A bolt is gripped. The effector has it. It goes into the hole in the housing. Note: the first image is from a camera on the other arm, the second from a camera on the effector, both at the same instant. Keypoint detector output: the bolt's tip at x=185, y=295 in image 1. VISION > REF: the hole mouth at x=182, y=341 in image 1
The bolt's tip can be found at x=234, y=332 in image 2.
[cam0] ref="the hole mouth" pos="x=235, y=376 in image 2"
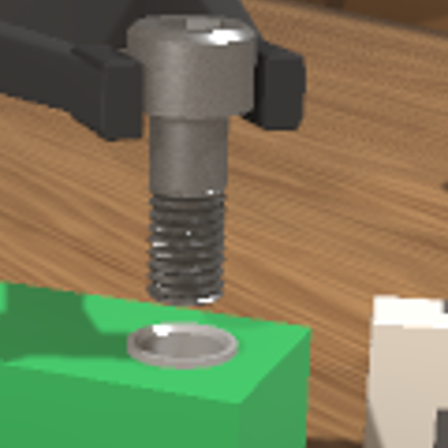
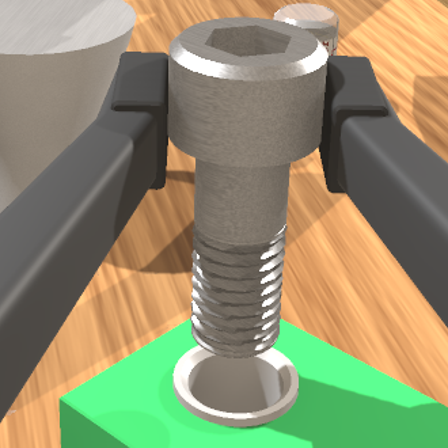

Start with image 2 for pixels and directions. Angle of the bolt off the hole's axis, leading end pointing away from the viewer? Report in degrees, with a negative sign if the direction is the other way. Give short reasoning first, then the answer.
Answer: If it were straight, the bolt would be seen about 54° from end-on
It's seen about 54° from end-on
Its top leans 54 - 54 = 0°
Answer: 0
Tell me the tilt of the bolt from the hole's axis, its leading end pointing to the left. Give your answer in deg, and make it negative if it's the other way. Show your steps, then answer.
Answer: Leading end at x=234, y=332
50 mm back along its center line: x=247, y=70
If it were straight, that would be at x=245, y=70
The difference has a component of 1.4 px to the right
At about 6.37 px/mm, that's 1.4 / 6.37 = 0.2 mm
Its top leans asin(0.2 / 50) = 0° that way
Answer: 0
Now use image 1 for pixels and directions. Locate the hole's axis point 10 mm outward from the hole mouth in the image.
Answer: x=183, y=294
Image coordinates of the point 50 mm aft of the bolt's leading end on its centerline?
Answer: x=191, y=49
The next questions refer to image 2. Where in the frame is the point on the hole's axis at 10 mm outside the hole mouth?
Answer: x=237, y=331
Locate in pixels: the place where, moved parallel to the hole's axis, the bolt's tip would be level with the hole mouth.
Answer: x=232, y=377
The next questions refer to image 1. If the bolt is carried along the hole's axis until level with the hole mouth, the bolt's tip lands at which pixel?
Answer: x=184, y=340
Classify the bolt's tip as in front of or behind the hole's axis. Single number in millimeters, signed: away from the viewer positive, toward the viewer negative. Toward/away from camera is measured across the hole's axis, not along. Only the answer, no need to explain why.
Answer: 0.5
